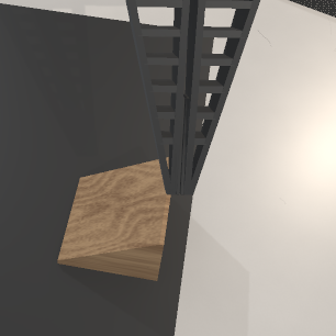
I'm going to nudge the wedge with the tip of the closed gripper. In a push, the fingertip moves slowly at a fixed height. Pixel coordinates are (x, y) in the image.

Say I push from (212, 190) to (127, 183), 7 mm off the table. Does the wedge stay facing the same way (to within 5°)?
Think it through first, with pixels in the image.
In the image, it goes mostly left.
The center of mass is at (130, 217). Projected to the push's height, it's at (130, 222).
The push's line passes above the center of mass.
Pushing left, above the center of mass, turns it counterclockwise.
Answer: No
